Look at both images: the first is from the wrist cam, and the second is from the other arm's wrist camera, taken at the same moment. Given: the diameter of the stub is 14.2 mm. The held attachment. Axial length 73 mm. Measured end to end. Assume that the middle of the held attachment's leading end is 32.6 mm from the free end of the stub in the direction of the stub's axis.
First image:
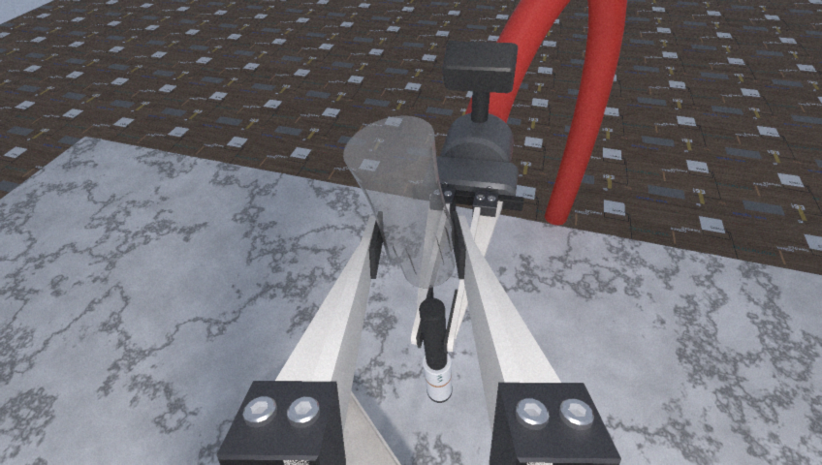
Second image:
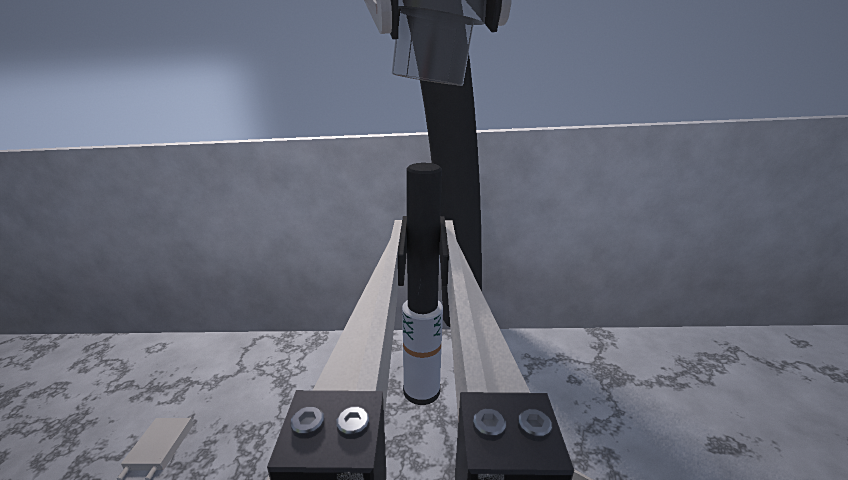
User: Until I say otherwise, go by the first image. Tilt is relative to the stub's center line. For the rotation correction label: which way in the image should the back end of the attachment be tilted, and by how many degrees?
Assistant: Right, 8°
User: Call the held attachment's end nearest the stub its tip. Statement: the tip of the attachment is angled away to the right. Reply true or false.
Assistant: true
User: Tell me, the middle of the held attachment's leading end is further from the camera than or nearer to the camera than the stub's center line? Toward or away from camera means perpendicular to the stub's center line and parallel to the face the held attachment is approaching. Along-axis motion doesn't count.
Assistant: Further
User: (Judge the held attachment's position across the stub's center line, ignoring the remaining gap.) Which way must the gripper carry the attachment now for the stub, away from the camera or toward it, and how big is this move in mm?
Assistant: Toward the camera, 3.9 mm.
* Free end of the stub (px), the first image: (431, 308)
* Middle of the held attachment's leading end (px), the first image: (428, 265)
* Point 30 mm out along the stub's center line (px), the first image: (428, 275)
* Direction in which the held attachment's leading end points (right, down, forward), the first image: [0.23, 0.65, 0.73]
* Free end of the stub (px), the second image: (424, 166)
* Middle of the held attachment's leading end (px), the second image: (427, 79)
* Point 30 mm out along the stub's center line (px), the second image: (425, 86)
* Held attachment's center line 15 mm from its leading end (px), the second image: (433, 32)
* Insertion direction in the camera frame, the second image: [-0.01, 0.90, 0.43]
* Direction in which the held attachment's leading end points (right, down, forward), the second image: [-0.15, 0.91, 0.40]
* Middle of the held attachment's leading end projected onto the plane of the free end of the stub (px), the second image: (426, 169)
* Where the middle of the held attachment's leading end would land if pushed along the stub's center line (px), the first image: (432, 301)
